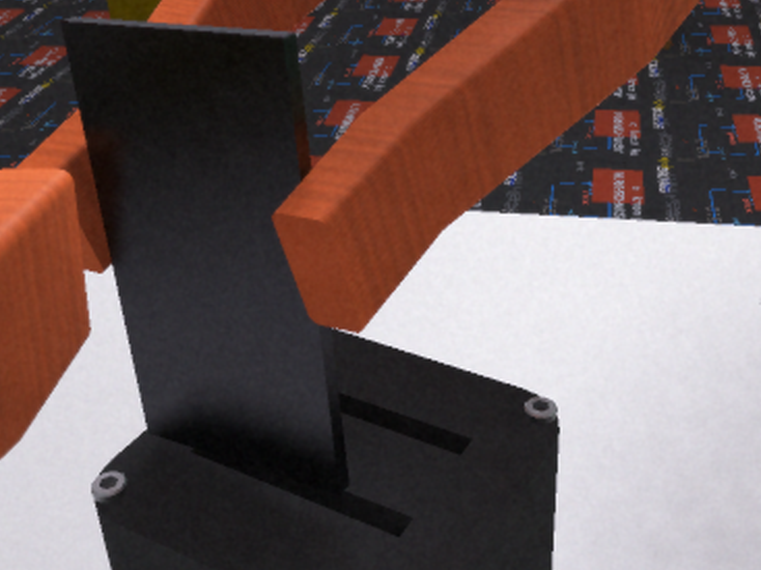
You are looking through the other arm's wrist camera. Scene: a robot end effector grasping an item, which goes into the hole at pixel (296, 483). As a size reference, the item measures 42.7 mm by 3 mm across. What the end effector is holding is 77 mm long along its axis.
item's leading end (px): (243, 458)
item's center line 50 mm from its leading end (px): (199, 197)
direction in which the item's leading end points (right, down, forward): [0.08, 0.91, 0.41]
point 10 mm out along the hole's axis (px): (291, 439)
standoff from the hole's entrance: 3.8 mm
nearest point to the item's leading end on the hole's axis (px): (294, 466)
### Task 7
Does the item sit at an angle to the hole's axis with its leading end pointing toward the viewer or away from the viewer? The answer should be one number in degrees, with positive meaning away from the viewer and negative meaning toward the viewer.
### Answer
-6
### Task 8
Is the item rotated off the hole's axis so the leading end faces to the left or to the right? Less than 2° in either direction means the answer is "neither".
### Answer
neither
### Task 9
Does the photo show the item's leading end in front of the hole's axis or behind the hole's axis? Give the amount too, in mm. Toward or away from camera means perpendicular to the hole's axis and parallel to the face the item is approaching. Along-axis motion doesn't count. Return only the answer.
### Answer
behind, 4.2 mm
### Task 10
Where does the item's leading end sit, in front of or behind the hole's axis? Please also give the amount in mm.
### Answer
behind, 4.2 mm
